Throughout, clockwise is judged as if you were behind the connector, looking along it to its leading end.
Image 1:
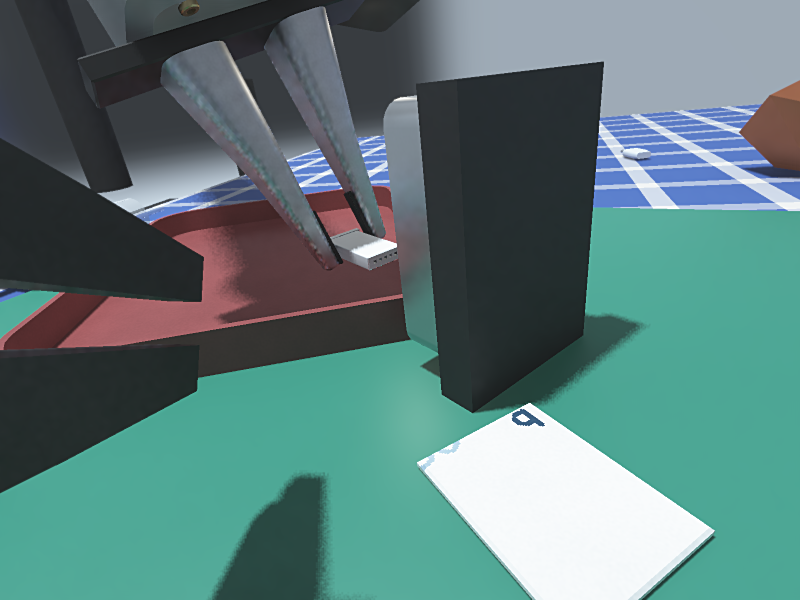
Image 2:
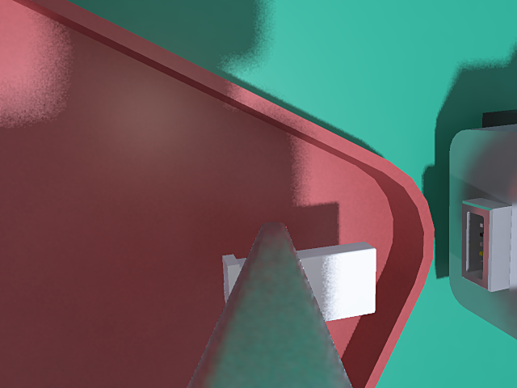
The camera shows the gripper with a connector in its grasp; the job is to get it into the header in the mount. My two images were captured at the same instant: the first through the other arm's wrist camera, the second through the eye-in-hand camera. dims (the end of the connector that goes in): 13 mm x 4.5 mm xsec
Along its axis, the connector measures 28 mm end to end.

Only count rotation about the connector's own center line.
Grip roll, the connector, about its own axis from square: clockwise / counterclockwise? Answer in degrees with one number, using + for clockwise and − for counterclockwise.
-11.1
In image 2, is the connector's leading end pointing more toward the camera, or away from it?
away
